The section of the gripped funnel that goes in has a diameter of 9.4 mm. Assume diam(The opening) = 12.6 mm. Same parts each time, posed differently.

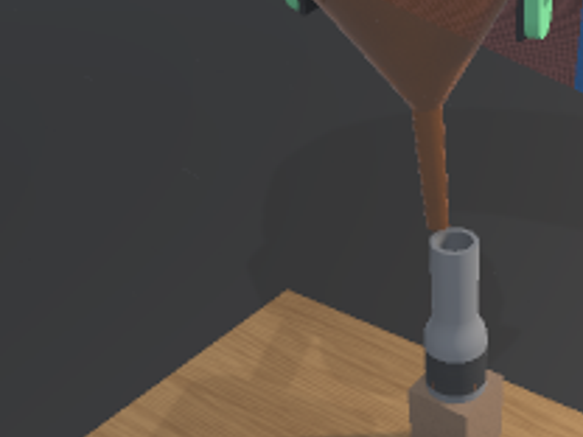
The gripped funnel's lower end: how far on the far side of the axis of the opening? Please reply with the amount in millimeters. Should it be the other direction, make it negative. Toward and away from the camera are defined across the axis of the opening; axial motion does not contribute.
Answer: 5
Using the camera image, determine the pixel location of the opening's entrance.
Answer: (454, 241)
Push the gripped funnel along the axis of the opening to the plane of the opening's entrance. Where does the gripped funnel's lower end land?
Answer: (438, 233)

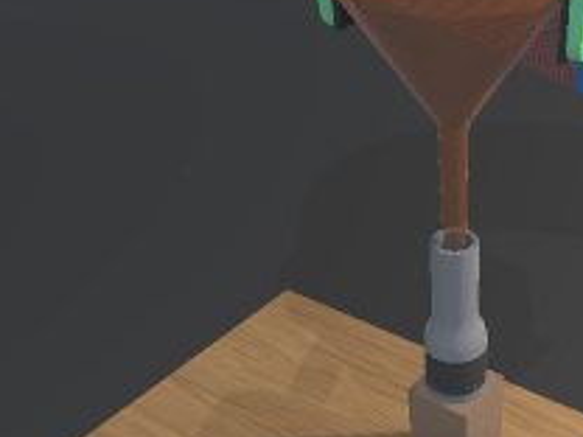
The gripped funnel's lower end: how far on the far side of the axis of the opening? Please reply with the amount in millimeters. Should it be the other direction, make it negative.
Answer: 0
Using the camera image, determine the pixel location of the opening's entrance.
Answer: (454, 241)
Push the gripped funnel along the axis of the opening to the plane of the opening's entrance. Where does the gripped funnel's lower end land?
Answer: (454, 241)

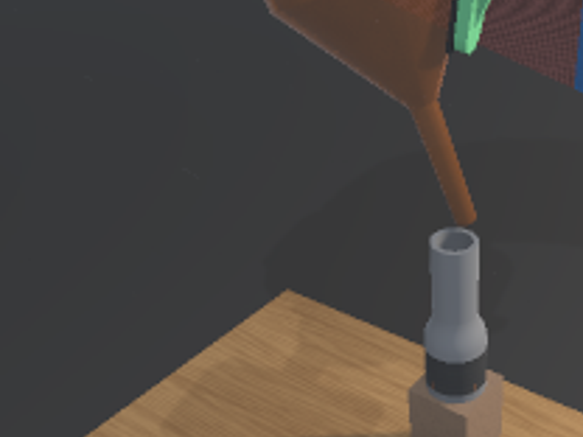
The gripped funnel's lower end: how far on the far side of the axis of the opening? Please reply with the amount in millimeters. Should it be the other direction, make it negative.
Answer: 10
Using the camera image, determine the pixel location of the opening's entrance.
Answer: (454, 241)
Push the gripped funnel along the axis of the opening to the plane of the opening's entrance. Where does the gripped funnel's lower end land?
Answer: (466, 224)

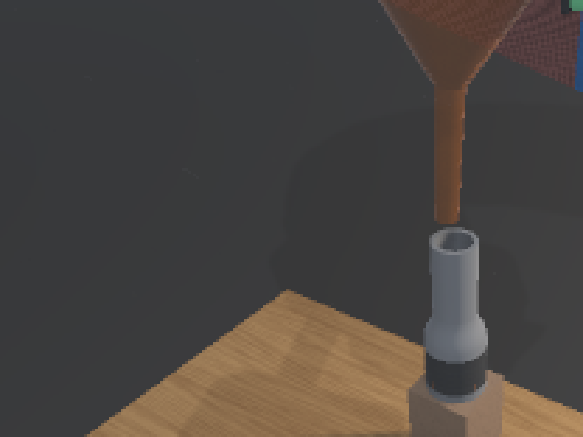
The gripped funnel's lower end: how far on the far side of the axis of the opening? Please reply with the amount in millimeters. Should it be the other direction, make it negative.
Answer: -4
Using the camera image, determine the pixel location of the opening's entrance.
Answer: (454, 241)
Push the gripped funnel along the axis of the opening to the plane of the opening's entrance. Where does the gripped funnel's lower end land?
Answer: (447, 247)

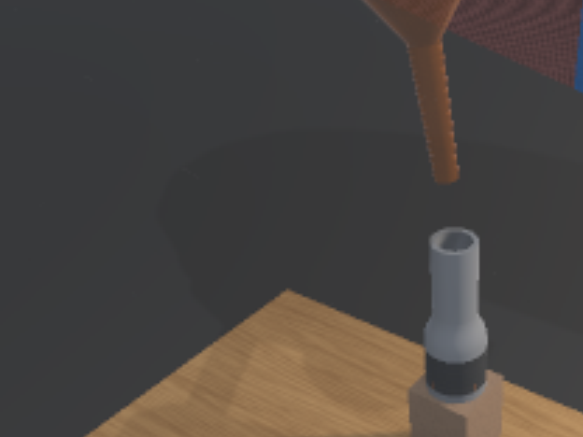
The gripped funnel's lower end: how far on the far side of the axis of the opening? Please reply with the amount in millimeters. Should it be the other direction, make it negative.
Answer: -6
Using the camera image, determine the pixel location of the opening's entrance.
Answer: (454, 241)
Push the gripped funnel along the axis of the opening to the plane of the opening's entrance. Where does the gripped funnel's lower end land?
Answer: (447, 251)

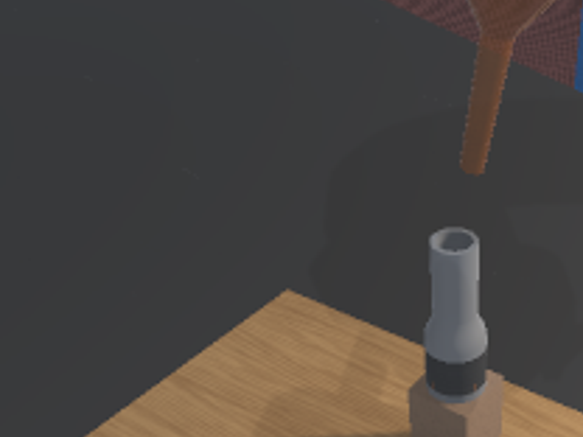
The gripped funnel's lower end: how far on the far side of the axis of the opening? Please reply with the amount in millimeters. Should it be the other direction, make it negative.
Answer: -1
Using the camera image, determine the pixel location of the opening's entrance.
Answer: (454, 241)
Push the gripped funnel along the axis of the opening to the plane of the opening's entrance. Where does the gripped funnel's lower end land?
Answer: (471, 243)

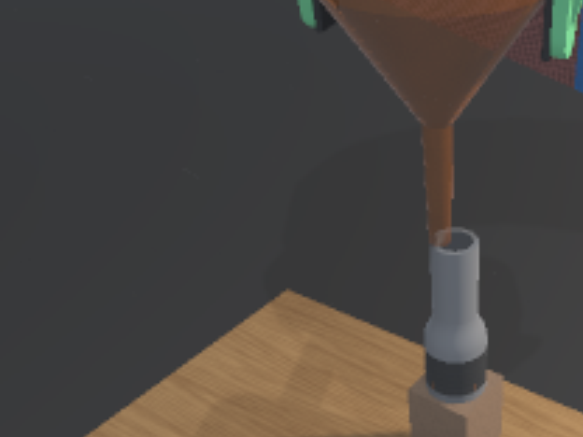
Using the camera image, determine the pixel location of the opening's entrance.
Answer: (454, 241)
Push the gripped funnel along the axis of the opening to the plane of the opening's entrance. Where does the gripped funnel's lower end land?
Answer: (440, 240)

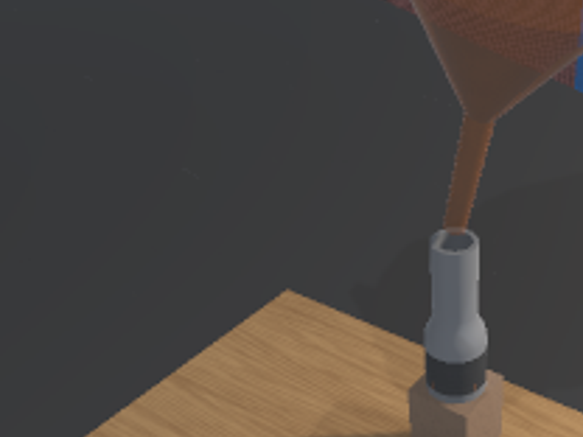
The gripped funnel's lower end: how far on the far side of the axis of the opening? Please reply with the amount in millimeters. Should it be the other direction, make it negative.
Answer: 2
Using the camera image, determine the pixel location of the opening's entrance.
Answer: (454, 241)
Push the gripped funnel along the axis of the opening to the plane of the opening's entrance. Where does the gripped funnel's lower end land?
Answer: (454, 237)
